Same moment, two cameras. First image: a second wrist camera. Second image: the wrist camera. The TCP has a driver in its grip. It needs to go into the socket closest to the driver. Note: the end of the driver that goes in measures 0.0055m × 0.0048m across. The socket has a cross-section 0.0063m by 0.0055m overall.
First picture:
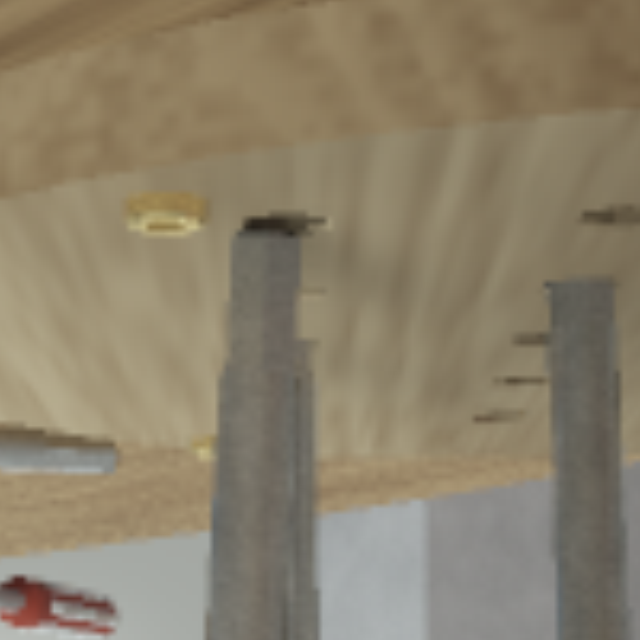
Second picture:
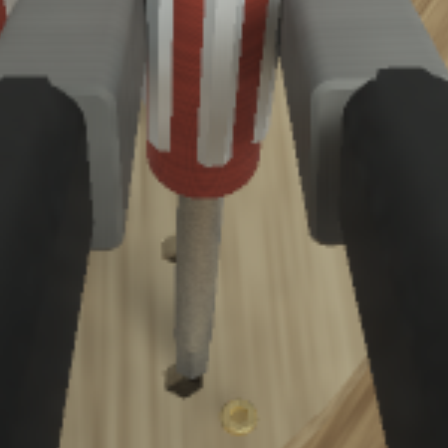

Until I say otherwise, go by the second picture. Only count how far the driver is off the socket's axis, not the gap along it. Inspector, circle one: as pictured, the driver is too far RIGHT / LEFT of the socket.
Right

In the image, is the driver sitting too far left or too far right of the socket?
Right

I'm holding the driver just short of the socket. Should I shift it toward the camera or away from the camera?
I should shift it toward the camera.

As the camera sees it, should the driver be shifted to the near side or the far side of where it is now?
the near side

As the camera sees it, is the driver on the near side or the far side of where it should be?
the far side

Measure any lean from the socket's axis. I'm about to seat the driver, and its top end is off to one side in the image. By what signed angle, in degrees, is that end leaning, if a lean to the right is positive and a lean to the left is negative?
3°

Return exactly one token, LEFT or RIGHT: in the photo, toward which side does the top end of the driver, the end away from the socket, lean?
RIGHT
